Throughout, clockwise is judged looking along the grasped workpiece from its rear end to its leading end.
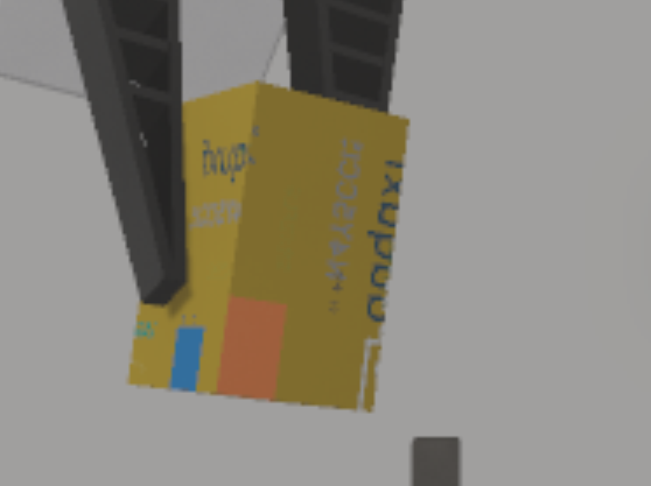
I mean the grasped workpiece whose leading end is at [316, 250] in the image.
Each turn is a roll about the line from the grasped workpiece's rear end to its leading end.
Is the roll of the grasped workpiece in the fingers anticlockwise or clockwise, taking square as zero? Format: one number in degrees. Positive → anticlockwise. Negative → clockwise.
-2
